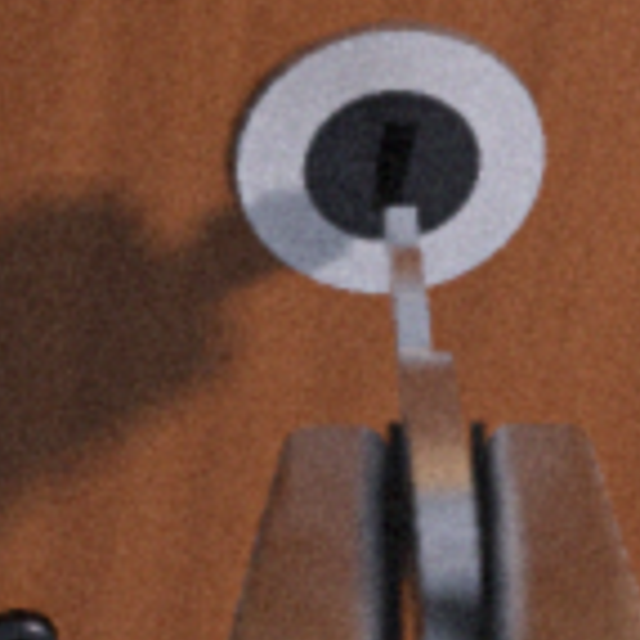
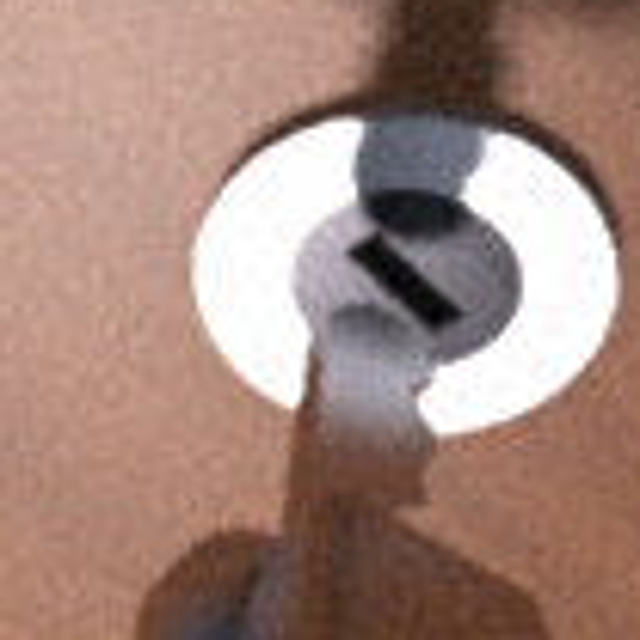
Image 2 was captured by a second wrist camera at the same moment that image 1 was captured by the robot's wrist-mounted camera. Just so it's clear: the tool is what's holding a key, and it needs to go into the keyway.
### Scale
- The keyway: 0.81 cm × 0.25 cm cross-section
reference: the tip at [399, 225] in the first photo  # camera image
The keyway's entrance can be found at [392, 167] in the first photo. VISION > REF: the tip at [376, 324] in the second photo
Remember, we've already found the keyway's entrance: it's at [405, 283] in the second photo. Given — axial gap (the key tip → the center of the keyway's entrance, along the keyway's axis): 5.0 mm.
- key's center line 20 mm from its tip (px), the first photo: [420, 404]
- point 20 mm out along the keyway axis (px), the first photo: [423, 325]
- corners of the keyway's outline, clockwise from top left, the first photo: [385, 121], [417, 124], [398, 212], [367, 210]
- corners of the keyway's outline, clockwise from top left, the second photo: [342, 251], [375, 230], [467, 314], [434, 334]
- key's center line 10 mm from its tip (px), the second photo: [366, 438]
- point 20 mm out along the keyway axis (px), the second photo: [392, 530]
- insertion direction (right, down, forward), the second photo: [0.05, -0.68, 0.73]
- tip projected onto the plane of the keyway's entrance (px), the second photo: [380, 266]
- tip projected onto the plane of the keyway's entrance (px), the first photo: [391, 188]
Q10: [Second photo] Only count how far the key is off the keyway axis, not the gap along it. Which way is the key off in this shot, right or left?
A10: It's off to the left.
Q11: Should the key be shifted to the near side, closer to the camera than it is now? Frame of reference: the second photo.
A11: No
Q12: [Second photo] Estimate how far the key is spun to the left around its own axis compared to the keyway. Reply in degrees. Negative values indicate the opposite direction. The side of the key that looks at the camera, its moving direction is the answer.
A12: 11
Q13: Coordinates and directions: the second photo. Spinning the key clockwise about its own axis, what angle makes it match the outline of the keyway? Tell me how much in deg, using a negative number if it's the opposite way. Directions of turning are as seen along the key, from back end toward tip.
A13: 11
